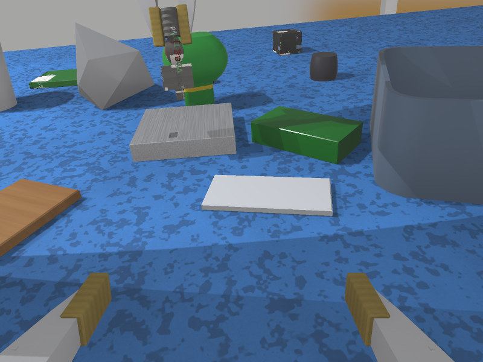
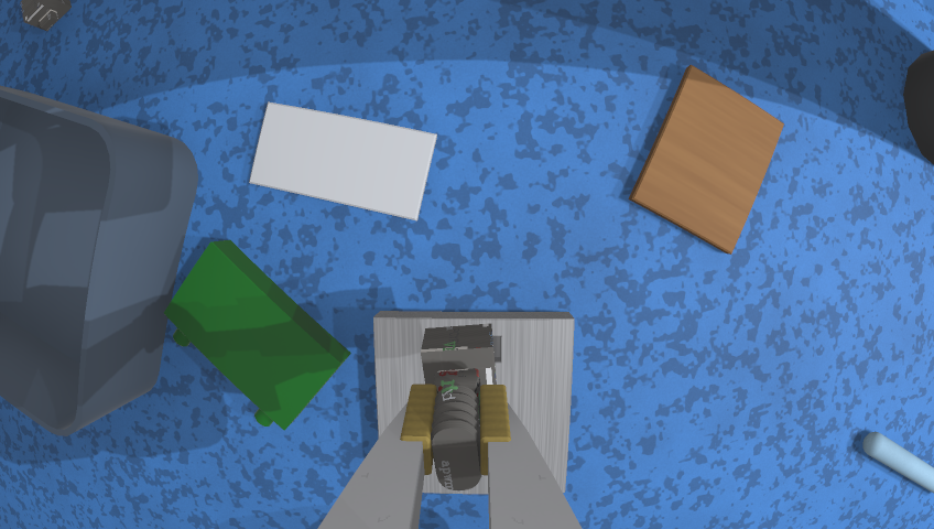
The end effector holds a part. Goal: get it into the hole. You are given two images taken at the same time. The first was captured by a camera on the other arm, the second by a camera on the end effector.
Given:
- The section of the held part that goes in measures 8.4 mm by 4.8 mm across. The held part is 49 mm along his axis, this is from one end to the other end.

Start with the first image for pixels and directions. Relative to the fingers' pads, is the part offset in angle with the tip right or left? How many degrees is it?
0°
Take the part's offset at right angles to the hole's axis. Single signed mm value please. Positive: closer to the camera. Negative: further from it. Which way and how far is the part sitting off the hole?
8.6
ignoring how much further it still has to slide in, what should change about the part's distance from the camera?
make it farther
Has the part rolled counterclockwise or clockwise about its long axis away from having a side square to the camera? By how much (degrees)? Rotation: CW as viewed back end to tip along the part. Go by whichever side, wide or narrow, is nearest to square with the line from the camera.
Can't tell exactly from this view: probably between 6° clockwise and 27° counterclockwise. I'd look again from closer, or from another side.
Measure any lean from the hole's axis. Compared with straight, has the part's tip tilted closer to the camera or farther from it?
Closer to the camera.
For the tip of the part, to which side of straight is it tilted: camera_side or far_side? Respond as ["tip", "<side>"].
["tip", "camera_side"]
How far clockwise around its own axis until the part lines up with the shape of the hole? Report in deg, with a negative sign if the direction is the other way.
5
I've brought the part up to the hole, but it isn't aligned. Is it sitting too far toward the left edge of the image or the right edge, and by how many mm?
The right edge, 7.8 mm
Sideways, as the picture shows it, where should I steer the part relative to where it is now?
Further left
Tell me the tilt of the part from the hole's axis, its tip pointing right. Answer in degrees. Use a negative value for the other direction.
-1
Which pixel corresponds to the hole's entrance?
[173, 134]
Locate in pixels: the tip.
[180, 98]
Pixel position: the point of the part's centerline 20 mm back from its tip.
[176, 63]
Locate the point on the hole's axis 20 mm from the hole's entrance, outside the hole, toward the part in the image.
[168, 104]
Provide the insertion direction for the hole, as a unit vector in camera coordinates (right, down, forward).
[0.06, 0.86, 0.50]
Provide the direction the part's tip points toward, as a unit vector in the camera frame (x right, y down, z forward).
[0.09, 0.95, 0.30]
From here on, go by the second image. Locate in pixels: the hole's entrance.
[493, 349]
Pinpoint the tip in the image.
[462, 346]
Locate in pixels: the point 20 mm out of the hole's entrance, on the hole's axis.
[494, 366]
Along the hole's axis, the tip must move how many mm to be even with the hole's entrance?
25.4 mm
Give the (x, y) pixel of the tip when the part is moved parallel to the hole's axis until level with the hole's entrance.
[465, 327]
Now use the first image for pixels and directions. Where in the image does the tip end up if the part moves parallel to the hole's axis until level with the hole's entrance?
[186, 138]
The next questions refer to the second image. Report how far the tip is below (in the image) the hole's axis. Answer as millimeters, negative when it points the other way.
-7.5
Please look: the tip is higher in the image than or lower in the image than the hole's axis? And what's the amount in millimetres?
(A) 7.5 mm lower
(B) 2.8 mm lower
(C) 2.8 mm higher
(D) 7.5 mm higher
D
